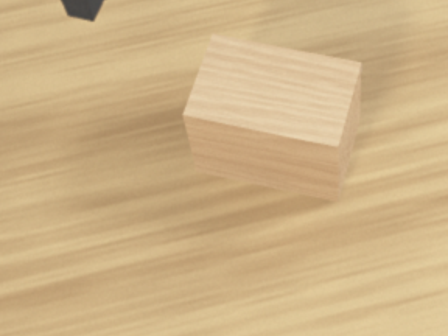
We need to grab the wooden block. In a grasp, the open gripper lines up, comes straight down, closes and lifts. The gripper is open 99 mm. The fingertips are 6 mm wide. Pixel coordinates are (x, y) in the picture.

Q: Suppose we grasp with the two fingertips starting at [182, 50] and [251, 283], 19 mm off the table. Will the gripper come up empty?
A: Yes
